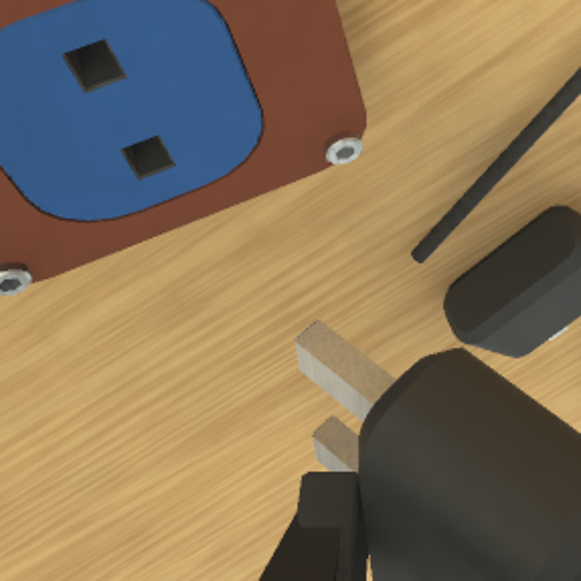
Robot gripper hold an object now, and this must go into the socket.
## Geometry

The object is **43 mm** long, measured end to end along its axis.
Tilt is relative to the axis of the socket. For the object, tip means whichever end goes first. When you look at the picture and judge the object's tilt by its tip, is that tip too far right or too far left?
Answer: The tip is too far left.

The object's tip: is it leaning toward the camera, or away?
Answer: away

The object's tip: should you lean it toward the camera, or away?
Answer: toward

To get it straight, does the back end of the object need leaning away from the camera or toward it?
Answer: Away from the camera

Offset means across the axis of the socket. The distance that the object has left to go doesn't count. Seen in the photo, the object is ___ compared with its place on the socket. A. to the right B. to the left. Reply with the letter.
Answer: A

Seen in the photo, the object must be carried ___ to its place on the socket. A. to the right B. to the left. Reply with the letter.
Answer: B

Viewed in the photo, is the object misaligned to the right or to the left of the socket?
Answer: Right

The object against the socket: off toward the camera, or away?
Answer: away

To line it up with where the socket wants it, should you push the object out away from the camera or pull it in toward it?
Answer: Pull in

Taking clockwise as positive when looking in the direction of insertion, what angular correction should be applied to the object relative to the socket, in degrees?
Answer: -10°
